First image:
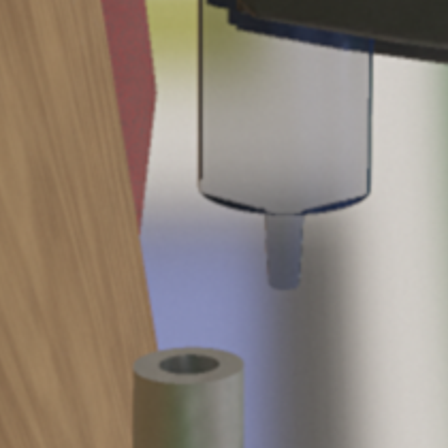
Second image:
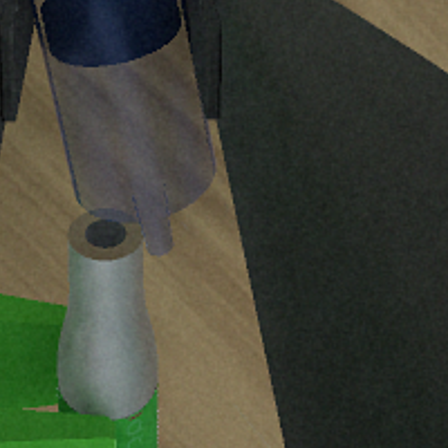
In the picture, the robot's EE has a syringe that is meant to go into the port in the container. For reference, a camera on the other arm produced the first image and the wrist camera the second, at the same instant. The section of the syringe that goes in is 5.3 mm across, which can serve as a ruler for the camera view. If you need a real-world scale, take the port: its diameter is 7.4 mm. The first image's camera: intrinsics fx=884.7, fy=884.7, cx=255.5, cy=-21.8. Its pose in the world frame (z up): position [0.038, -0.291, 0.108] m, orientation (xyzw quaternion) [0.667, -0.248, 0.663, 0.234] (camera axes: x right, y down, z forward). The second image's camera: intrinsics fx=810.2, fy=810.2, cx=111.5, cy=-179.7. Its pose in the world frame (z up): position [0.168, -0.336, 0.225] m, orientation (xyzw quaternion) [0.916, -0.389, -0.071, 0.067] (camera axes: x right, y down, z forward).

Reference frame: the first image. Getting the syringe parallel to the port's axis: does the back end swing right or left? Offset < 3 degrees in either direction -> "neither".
neither
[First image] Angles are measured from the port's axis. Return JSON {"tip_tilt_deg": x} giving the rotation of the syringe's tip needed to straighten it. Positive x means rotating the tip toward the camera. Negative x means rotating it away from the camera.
{"tip_tilt_deg": 10.6}
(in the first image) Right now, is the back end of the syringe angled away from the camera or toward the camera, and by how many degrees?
Toward the camera, 10.6 degrees
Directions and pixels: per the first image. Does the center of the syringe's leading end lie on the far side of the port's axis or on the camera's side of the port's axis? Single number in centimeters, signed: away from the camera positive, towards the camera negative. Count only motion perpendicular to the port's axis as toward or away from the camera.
0.9
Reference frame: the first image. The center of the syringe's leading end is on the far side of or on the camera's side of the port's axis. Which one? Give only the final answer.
Far side
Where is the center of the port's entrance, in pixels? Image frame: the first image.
(189, 364)
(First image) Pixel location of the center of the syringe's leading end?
(283, 283)
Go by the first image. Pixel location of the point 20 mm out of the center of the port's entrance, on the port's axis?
(190, 195)
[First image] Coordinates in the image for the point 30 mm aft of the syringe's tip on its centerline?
(285, 59)
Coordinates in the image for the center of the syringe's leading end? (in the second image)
(160, 246)
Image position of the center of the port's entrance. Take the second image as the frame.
(105, 233)
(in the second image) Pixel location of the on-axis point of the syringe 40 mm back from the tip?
(111, 15)
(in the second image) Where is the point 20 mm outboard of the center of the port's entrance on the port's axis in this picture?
(104, 130)
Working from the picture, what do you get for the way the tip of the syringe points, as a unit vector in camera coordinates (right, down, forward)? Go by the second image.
[0.19, 0.96, 0.18]
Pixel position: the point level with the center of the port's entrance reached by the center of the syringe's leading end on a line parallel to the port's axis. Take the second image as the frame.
(160, 285)
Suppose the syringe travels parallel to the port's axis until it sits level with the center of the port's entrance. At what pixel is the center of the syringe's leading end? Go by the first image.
(283, 339)
